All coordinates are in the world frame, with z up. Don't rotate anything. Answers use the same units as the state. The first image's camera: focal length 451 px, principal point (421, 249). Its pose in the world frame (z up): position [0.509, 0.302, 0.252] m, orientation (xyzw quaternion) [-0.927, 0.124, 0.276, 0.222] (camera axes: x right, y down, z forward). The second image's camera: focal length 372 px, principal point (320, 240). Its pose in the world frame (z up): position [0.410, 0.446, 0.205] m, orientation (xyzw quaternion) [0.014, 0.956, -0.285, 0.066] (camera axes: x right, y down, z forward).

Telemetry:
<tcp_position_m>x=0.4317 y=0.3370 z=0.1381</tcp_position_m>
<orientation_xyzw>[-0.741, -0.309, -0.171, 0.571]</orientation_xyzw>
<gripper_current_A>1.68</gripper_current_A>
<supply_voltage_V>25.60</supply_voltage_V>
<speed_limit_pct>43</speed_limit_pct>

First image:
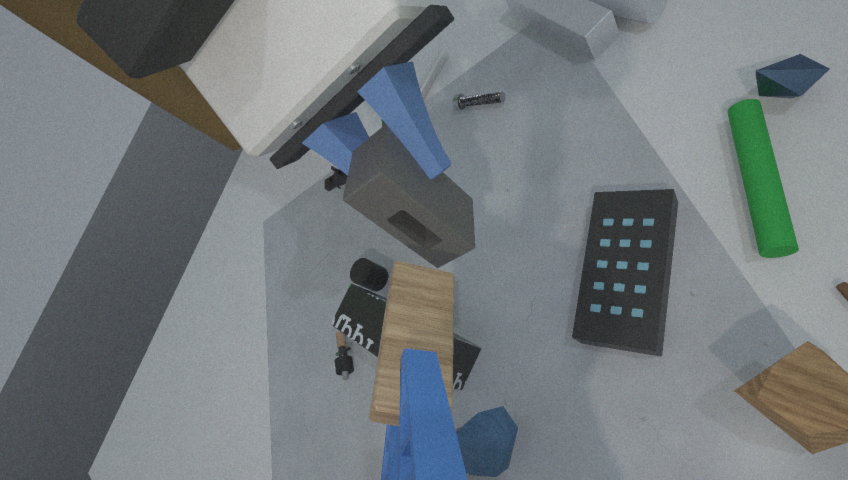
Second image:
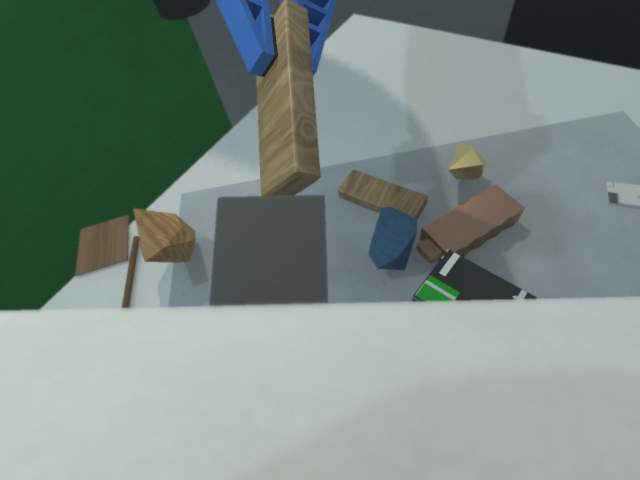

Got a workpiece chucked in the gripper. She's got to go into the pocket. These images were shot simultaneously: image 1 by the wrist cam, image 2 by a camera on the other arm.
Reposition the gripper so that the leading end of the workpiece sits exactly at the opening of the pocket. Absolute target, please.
x=0.4310 y=0.3554 z=0.1386
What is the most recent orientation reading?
[-0.741, -0.309, -0.171, 0.571]
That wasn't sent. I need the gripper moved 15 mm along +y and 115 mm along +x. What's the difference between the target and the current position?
x=0.1150 y=0.0150 z=0.0000
